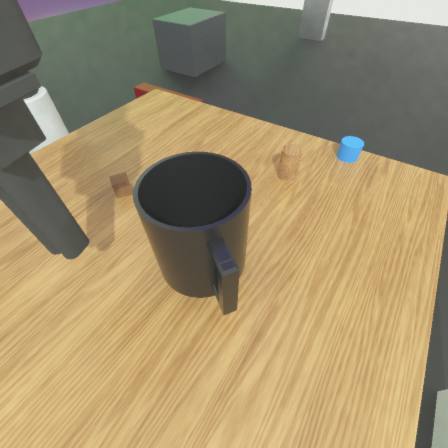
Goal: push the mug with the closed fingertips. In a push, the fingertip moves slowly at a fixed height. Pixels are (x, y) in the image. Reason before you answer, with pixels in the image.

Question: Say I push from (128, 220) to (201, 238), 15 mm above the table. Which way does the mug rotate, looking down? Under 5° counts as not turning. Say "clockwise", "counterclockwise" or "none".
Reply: Center of mass: (201, 237)
Looking along the push, its line passes 17 mm left of the center of mass.
Pushing on the left turns it clockwise.
Answer: clockwise
